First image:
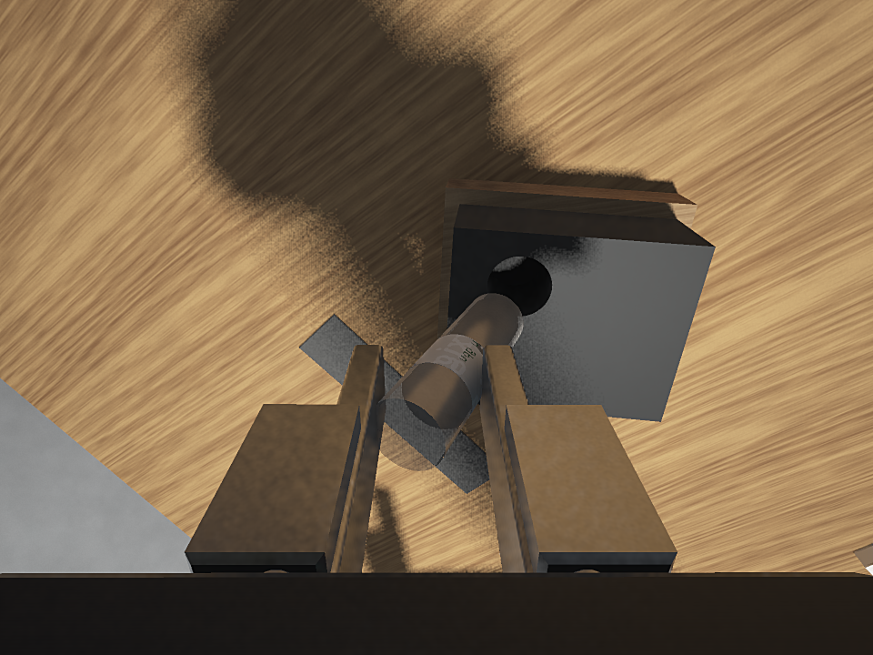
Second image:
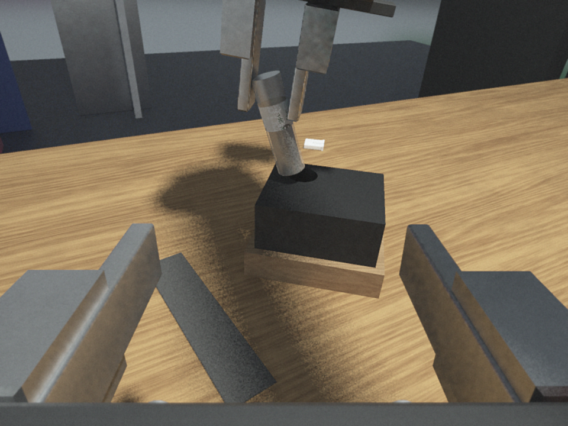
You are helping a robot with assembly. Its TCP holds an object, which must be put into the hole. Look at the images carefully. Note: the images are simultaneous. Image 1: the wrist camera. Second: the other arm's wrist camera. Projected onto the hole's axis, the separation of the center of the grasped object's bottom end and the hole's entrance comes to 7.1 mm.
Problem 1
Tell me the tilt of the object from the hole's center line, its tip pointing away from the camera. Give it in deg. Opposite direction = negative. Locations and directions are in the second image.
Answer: -2
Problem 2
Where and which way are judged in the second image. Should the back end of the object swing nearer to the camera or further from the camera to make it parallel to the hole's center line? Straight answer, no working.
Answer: Nearer
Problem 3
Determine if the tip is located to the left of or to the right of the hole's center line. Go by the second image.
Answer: Left
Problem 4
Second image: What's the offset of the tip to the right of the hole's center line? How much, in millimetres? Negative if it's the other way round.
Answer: -7.9
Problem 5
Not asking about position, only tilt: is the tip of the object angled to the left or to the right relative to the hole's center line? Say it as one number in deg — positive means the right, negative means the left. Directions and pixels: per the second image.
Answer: 18
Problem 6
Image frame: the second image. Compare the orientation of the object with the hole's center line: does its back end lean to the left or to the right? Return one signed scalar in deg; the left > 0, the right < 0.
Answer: 18
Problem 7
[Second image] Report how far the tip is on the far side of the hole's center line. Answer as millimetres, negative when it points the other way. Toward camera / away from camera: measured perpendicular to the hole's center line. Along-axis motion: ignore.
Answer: -7.8
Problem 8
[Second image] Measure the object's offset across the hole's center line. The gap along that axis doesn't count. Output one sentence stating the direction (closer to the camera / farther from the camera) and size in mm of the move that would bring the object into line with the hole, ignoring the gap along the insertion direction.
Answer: Move it 7.8 mm farther from the camera.
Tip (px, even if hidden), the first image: [496, 319]
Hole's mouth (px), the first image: [519, 287]
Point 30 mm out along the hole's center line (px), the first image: [525, 327]
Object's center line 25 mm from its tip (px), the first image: [469, 353]
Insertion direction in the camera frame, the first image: [0.09, -0.44, 0.89]
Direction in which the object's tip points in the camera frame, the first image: [0.40, -0.40, 0.82]
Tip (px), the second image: [291, 170]
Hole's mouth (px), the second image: [302, 174]
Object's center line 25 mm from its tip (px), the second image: [282, 136]
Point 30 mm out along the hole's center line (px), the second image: [306, 135]
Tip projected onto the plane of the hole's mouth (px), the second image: [291, 179]
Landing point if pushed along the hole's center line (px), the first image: [495, 310]
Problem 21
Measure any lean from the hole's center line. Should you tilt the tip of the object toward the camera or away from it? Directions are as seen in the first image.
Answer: toward
